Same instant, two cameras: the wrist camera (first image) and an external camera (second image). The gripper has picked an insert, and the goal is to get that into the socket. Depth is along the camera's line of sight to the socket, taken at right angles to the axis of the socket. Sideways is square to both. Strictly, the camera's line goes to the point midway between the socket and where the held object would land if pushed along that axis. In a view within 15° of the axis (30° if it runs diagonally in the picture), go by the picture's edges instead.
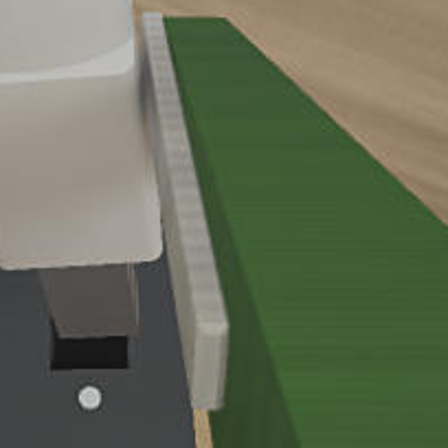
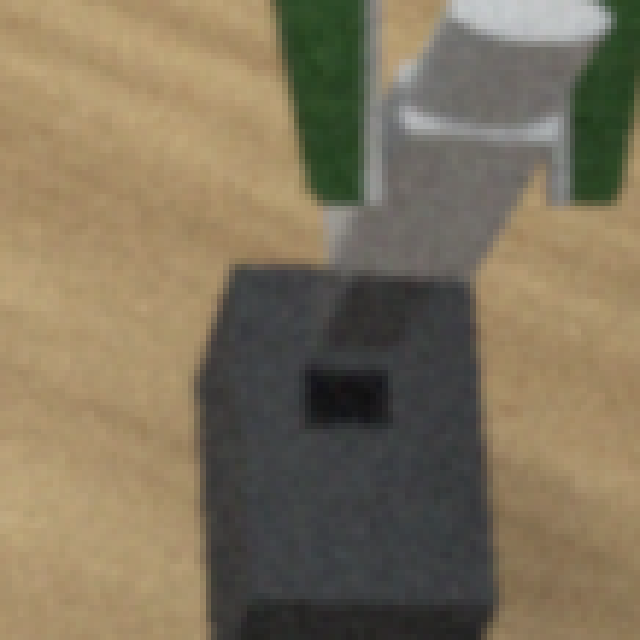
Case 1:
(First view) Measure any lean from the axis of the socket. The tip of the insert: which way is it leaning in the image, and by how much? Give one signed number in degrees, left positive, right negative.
-4.7°

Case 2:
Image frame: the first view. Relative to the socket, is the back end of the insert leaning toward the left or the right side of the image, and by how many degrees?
Toward the left side, 4.7 degrees

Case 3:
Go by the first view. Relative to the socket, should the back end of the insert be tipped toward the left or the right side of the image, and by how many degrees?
Toward the right side, 4.7 degrees

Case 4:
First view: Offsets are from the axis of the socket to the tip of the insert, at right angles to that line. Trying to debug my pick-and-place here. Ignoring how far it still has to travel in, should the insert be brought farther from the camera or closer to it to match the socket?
Farther

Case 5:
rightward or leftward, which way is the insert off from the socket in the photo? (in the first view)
rightward

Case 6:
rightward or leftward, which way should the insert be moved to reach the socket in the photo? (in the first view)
leftward

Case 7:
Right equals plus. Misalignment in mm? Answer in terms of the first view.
1.2 mm
